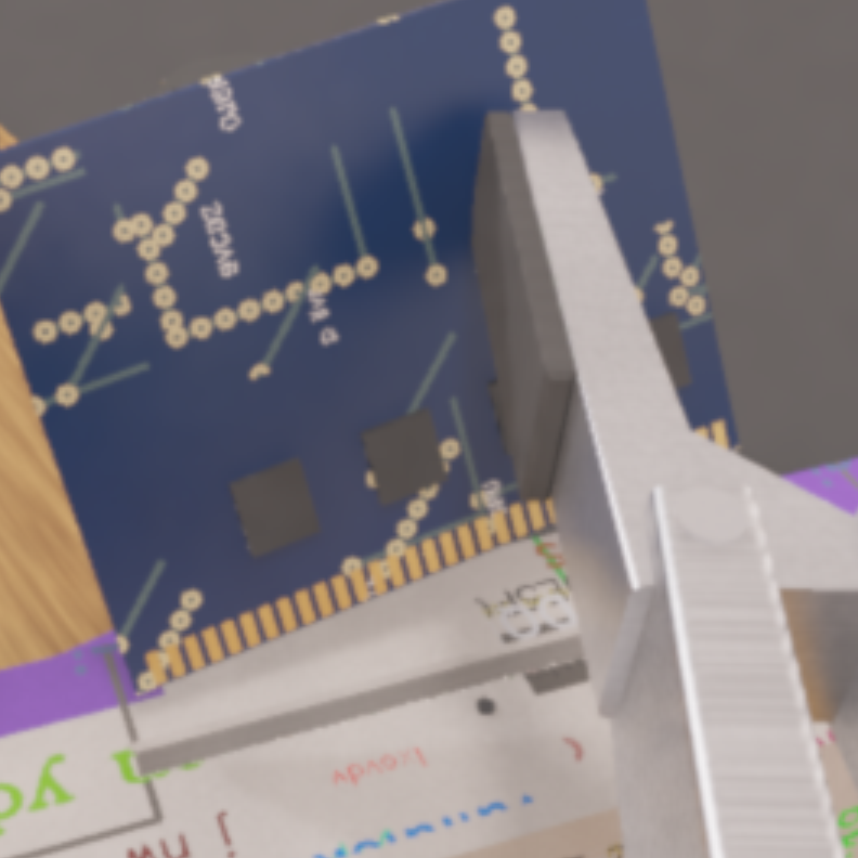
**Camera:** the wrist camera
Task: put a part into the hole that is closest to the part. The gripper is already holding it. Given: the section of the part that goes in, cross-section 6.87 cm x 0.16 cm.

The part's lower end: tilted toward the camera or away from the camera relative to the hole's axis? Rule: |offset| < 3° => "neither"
Toward
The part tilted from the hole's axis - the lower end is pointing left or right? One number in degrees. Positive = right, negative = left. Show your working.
Lower end at (447, 565)
50 mm back along its center line: (321, 109)
If it were straight, that would be at (474, 131)
The difference has a component of 160.8 px left
At about 11.11 px/mm, that's 160.8 / 11.11 = 14.5 mm
Its top leans asin(14.5 / 50) = 17° that way, so its lower end points right
Final answer: +17
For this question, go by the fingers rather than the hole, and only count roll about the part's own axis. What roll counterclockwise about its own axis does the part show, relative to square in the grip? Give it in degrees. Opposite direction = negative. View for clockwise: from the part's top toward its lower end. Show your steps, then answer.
Across its lower end, its midline runs from (148, 687) to (725, 451)
Square in the fingers, that would run from (142, 640) to (765, 486)
So it's rolled about 16° counterclockwise
Final answer: +16
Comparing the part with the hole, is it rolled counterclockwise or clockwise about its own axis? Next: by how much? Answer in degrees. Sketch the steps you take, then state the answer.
Across its lower end, its midline runs from (148, 687) to (725, 451)
Matched to the hole, that would run from (148, 688) to (724, 450)
So it's rolled about 0°
Final answer: 0°
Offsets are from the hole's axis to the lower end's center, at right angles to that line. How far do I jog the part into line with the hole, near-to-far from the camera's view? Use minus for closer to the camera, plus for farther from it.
-4.1 mm
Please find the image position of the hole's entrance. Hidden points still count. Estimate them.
(464, 672)
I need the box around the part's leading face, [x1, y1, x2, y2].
[146, 448, 729, 691]
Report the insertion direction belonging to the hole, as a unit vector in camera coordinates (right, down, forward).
[0.03, 0.87, 0.50]
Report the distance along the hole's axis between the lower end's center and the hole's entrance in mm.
10.7 mm
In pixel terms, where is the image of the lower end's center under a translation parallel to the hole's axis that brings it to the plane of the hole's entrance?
(442, 640)
